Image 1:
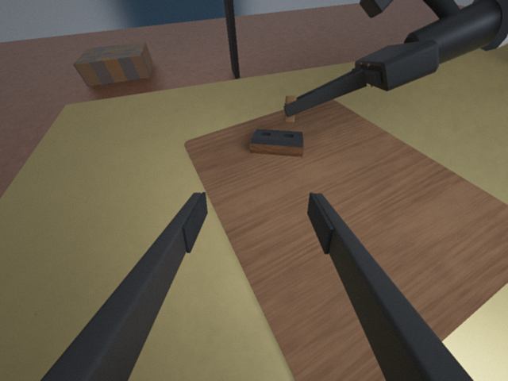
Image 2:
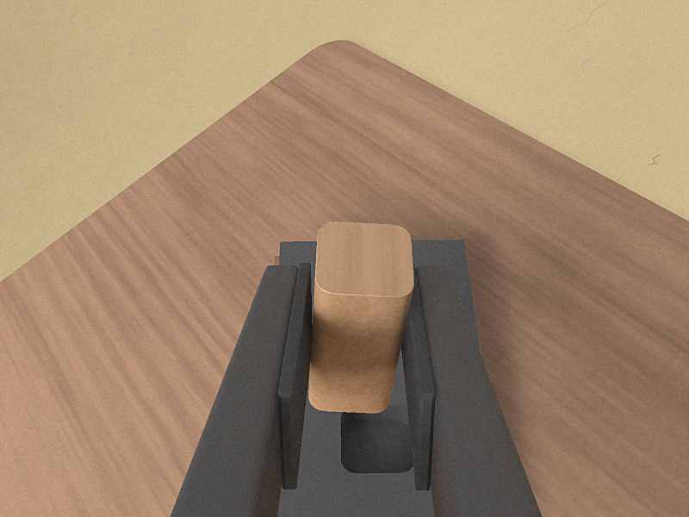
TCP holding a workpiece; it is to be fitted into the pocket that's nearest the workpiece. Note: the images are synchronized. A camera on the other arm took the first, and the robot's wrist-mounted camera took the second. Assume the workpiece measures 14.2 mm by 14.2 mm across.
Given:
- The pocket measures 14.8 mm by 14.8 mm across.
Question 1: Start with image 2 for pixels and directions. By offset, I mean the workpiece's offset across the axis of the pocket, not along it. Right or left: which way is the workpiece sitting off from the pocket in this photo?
left

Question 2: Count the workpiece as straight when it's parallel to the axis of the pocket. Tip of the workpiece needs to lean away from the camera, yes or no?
Yes

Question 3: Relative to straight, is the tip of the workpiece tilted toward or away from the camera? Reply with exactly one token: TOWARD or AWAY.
TOWARD

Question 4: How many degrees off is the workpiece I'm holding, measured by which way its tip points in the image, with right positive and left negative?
-4°

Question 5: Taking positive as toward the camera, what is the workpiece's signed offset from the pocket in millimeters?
-0.6 mm
